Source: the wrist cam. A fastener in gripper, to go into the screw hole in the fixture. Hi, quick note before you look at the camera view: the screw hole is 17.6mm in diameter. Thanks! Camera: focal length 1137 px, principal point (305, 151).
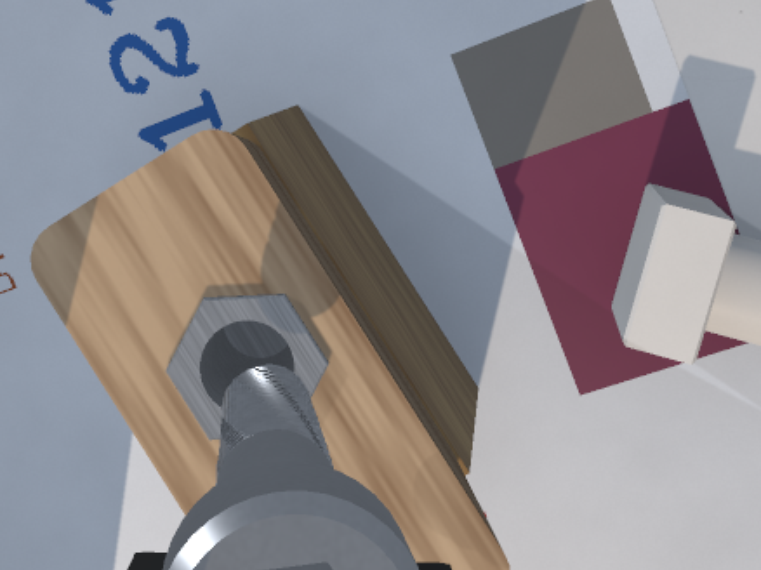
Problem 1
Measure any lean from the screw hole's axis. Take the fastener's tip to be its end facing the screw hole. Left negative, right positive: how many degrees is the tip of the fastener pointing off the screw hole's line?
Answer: -3°
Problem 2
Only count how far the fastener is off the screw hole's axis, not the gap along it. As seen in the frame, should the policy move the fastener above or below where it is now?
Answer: Above
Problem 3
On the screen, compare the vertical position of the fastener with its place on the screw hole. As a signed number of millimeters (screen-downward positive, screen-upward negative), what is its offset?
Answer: +4.9 mm
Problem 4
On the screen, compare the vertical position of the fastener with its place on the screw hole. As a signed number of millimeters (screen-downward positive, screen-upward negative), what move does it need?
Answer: -4.9 mm
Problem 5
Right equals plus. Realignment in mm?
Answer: -4.1 mm
